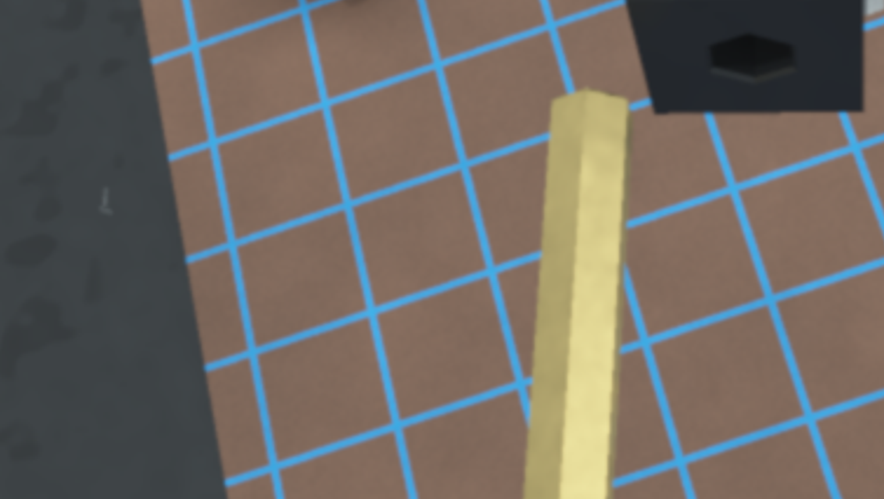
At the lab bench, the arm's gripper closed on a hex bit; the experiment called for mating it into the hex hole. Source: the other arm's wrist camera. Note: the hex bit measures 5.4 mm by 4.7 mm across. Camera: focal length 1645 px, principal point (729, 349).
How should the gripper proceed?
Move the hex bit 9.7 mm to the right and 0.8 mm toward the viewer. Then slide it straight in.

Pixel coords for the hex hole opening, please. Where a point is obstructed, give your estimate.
(751, 59)

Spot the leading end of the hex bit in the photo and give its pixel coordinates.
(593, 105)

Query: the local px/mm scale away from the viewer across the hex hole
7.8

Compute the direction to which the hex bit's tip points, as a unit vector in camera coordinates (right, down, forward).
[0.03, -0.95, 0.32]

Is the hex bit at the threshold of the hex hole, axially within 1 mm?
no

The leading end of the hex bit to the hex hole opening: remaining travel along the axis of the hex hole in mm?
3.3 mm

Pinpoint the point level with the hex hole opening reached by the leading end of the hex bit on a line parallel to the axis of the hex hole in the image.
(596, 58)

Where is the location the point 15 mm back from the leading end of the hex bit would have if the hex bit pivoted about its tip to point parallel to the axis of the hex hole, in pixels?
(580, 333)
